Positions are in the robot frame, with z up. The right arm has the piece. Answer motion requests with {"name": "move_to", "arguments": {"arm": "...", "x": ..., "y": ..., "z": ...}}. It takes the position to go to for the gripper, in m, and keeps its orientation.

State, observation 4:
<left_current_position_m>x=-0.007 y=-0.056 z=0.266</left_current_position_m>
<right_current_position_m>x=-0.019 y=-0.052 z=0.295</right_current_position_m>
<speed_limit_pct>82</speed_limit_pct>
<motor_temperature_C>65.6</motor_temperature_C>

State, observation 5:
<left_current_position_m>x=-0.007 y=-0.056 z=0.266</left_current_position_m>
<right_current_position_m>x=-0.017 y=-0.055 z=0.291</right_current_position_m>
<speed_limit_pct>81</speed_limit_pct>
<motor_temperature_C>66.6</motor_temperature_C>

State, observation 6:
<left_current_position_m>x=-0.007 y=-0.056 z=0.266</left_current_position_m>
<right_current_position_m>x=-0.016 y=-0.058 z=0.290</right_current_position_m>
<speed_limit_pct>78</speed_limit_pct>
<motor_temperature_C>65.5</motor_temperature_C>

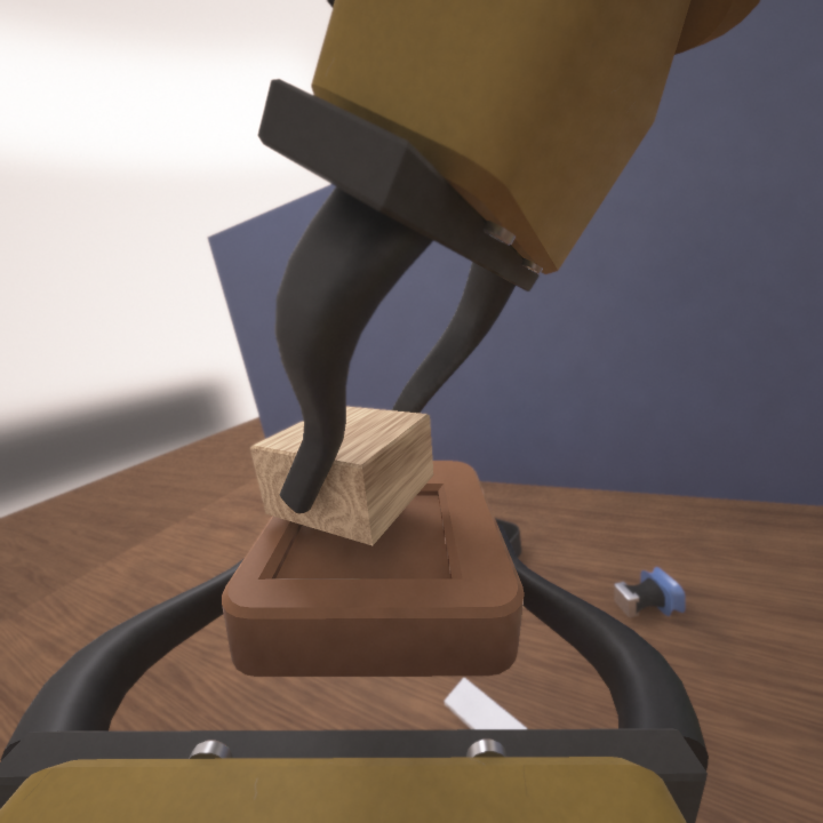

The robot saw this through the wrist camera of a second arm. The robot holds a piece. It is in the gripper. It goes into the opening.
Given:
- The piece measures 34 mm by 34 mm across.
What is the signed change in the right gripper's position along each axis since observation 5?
x=0.001 y=-0.003 z=-0.001
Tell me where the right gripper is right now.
x=-0.016 y=-0.058 z=0.290
